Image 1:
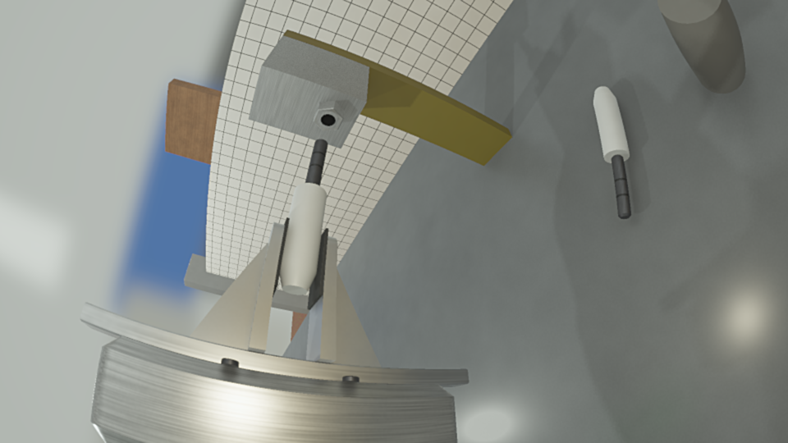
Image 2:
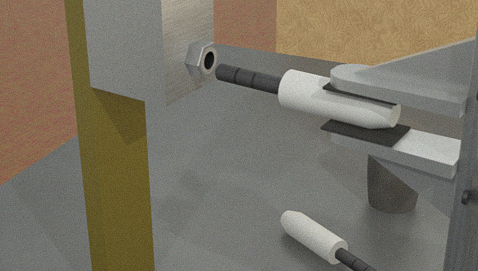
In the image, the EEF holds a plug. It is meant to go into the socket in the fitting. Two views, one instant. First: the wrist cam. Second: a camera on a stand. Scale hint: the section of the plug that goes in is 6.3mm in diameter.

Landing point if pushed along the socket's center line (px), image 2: [198, 66]

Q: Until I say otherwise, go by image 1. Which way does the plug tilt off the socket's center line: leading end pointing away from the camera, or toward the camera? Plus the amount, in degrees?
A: 2° toward
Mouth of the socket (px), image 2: [209, 60]
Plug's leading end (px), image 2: [218, 71]
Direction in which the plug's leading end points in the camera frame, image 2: [-0.82, -0.24, 0.51]
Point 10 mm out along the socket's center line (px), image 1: [325, 133]
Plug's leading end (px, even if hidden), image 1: [321, 142]

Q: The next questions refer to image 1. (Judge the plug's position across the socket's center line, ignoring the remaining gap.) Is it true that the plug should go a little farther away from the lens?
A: No

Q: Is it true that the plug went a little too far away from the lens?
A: Yes
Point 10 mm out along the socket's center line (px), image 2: [231, 65]
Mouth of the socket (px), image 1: [328, 120]
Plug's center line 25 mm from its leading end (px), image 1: [312, 184]
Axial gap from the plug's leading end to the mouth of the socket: 8.8 mm

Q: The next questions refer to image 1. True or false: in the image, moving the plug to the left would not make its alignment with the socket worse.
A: False

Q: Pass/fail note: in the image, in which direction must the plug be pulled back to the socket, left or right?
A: Right
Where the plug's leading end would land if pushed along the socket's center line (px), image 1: [324, 130]

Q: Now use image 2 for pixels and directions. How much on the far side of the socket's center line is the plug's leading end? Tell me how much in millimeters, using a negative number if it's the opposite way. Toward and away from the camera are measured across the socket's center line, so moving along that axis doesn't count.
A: -6.0

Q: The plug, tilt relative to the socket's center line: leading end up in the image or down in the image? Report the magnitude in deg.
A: 1° up

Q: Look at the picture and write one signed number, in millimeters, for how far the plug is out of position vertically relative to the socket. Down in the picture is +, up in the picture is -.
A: +3.1 mm

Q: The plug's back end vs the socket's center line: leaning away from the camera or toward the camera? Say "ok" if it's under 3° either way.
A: ok

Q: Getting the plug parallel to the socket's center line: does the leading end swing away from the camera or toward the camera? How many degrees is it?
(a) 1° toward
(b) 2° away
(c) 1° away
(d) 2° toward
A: d
